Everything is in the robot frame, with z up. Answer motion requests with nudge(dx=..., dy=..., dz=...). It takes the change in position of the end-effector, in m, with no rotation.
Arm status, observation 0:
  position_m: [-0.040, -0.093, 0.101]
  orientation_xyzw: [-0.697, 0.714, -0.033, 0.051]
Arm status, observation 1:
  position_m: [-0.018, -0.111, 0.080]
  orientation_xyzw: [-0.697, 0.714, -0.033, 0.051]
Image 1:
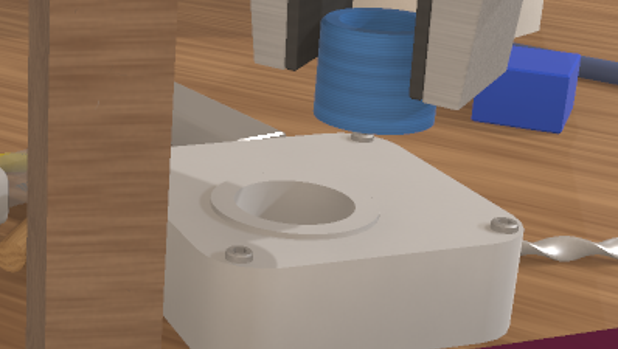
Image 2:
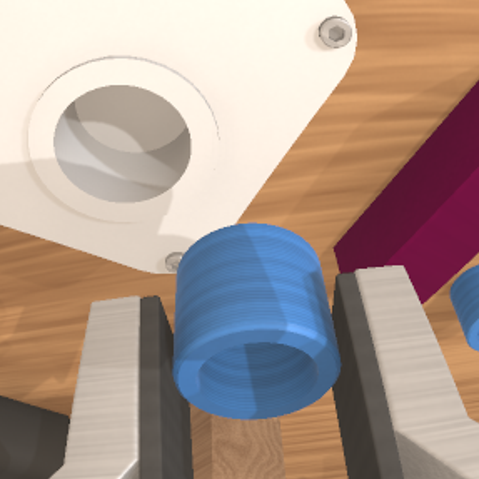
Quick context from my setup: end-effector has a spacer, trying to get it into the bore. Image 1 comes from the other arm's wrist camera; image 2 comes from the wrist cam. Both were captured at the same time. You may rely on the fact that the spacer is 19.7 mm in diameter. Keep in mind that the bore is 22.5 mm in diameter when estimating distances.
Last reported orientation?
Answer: [-0.697, 0.714, -0.033, 0.051]
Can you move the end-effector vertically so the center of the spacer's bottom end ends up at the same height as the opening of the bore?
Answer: nudge(dx=0.000, dy=0.000, dz=-0.023)
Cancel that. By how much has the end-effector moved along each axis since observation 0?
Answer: [0.022, -0.018, -0.021]
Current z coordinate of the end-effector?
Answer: 0.080
